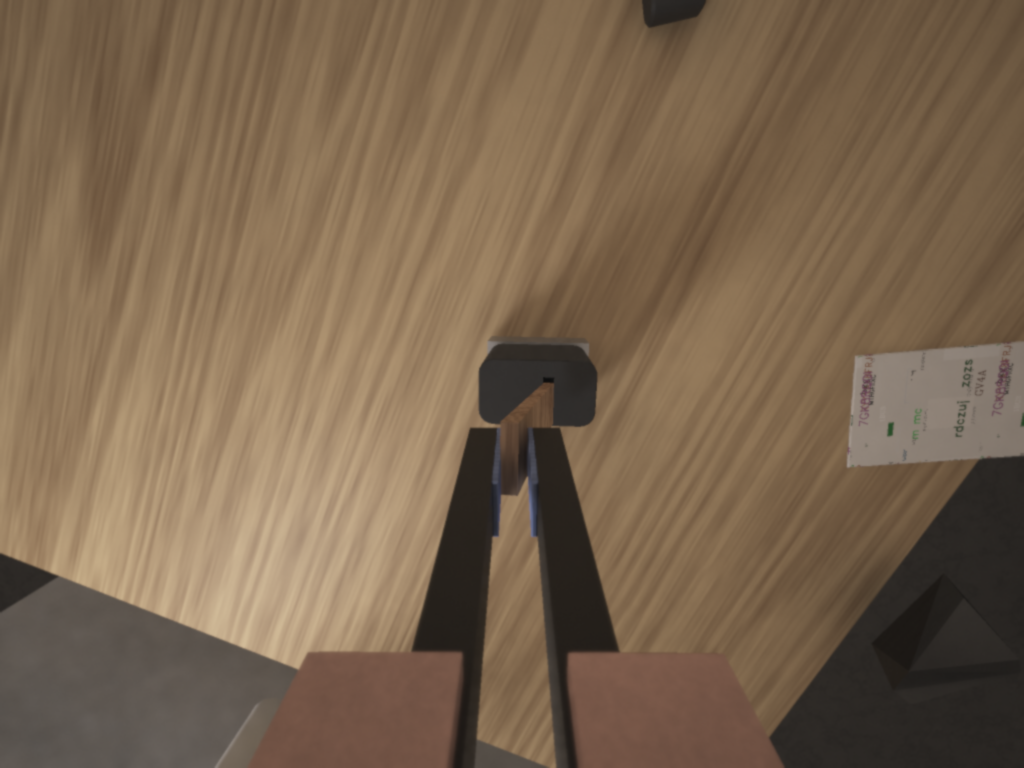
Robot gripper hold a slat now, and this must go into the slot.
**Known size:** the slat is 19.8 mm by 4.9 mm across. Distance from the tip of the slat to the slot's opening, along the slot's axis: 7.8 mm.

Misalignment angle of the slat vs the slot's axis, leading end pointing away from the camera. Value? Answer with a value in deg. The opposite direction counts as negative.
8
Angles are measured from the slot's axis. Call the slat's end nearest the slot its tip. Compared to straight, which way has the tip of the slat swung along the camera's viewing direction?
Away from the camera
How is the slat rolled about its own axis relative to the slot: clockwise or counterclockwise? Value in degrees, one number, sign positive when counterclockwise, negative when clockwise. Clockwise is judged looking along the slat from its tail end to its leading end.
1
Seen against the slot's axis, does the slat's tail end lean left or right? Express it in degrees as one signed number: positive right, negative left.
-7
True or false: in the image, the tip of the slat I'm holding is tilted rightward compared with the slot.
True
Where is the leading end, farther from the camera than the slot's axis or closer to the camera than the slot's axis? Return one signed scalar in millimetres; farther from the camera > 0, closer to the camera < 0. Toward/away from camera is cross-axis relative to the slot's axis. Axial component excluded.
1.0
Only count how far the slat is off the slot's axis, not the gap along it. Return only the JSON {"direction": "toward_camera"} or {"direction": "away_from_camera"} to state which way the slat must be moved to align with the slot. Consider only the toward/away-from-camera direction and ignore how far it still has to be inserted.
{"direction": "toward_camera"}
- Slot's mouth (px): (548, 397)
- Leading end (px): (548, 403)
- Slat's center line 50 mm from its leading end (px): (534, 423)
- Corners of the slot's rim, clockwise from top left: (543, 377), (554, 377), (552, 416), (541, 416)
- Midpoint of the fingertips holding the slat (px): (514, 449)
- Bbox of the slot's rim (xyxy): [541, 377, 554, 416]
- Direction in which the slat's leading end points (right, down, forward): [0.19, -0.10, 0.98]
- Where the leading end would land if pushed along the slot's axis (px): (547, 399)
